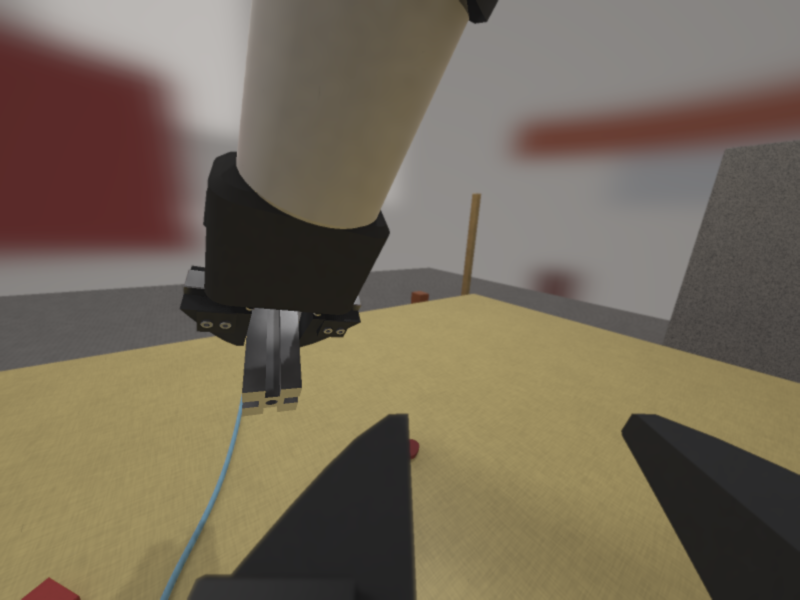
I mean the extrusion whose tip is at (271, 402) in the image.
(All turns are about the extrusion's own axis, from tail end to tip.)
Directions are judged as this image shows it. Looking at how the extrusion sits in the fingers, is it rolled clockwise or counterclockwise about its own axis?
Counterclockwise
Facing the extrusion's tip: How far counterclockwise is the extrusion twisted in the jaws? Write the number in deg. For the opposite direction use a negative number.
+5
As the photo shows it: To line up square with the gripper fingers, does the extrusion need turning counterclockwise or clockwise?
Clockwise
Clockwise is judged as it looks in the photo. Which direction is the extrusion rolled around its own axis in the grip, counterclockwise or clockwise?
Counterclockwise
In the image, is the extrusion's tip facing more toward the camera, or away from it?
Toward
